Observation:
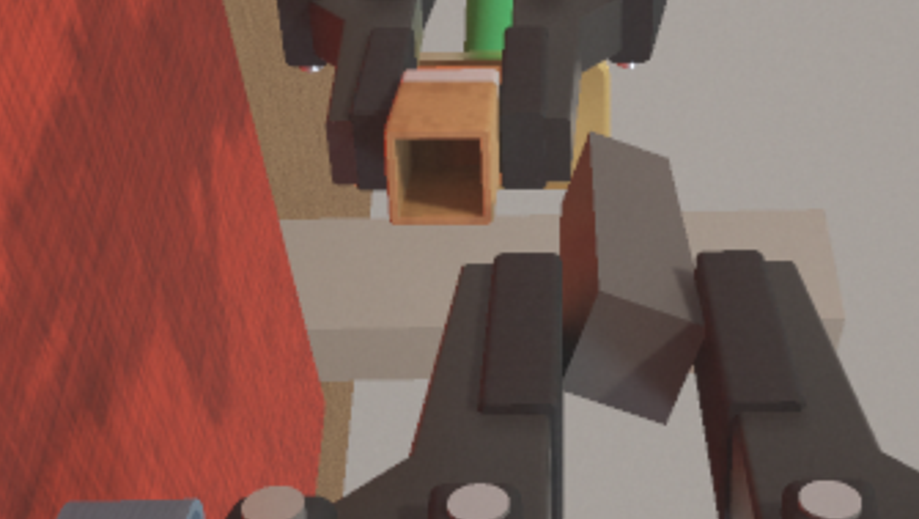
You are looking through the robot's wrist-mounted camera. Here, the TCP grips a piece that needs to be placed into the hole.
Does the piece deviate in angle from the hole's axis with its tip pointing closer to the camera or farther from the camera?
farther
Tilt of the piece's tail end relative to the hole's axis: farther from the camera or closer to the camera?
closer
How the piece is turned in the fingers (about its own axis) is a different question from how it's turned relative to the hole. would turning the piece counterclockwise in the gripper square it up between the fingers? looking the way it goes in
yes
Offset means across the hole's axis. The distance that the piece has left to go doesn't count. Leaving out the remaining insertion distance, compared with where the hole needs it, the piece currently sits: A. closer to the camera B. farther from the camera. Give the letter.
A
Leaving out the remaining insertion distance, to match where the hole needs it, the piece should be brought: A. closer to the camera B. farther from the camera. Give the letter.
B
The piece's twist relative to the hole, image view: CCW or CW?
CW
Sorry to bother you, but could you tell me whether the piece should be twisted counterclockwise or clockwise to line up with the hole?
Counterclockwise
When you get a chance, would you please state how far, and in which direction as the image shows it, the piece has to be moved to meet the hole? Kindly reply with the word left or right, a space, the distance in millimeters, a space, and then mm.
left 23 mm
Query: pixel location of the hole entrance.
(439, 178)
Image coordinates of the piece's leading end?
(614, 181)
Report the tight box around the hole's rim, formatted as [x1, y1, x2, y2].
[394, 138, 483, 217]
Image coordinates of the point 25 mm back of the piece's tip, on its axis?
(621, 253)
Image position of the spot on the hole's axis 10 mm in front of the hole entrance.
(432, 210)
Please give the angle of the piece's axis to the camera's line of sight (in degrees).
19
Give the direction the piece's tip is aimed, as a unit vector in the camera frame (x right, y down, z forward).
[0.00, -0.29, 0.96]
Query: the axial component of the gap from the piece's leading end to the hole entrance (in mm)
3
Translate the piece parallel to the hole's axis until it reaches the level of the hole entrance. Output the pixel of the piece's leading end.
(613, 171)
